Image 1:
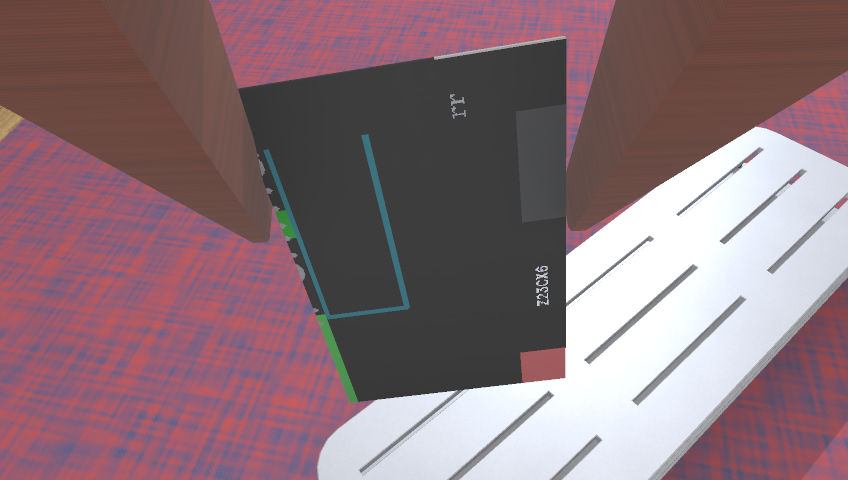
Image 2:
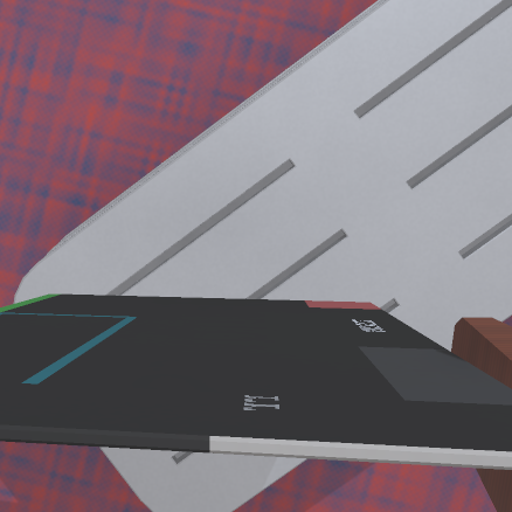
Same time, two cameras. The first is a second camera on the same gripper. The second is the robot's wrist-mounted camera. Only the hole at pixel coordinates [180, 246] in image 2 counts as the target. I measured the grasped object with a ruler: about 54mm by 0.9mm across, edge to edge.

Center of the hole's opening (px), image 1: [439, 409]
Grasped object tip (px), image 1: [456, 389]
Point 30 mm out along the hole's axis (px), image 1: [436, 354]
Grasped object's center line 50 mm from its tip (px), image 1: [426, 237]
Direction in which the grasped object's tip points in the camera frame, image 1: [0.16, 0.76, 0.63]
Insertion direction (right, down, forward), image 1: [0.05, 0.66, 0.75]
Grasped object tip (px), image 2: [205, 300]
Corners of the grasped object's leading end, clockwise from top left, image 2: [58, 293], [361, 301], [361, 307], [58, 299]
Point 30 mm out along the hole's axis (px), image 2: [179, 277]
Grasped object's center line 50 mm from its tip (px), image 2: [169, 343]
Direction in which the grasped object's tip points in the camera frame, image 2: [0.14, 0.08, 0.99]
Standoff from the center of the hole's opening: 22 mm
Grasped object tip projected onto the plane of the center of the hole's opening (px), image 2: [202, 273]
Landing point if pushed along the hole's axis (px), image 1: [456, 426]

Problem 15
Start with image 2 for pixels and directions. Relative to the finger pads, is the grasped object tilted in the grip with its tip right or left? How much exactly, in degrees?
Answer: Right, 8 deg

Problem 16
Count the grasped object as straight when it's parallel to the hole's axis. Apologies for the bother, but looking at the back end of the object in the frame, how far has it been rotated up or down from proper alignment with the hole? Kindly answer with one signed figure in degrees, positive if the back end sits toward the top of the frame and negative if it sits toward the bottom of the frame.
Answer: +9°

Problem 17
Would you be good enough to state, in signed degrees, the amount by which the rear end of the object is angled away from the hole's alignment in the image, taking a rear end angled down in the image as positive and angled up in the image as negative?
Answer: -9°

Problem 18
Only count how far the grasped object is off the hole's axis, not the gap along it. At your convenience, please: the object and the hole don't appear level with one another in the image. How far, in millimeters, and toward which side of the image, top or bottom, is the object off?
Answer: Toward the bottom, 6 mm

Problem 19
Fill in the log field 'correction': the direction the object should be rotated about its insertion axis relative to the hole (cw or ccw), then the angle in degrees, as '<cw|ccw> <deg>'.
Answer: ccw 37

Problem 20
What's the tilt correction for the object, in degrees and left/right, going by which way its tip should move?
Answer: 6° left

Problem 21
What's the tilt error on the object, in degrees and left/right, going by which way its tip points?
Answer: 6° right

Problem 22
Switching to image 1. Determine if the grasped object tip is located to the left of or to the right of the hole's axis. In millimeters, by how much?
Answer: Right, 5 mm
